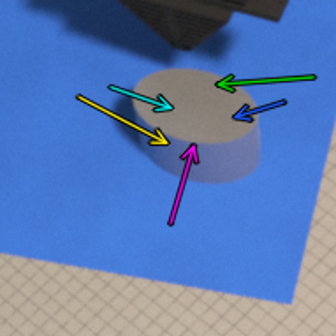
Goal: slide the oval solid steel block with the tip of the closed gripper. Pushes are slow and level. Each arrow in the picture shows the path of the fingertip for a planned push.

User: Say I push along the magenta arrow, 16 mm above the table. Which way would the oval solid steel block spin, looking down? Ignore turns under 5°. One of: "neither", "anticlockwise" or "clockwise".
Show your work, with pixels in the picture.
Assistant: The push goes from [170, 223] to [193, 146].
In the picture, it goes mostly up.
The center of mass is at [197, 126]. Projected to the push's height, it's at [198, 130].
The push's line passes through the center of mass.
Pushing up, through the center of mass, slides it with almost no turn.
Answer: neither
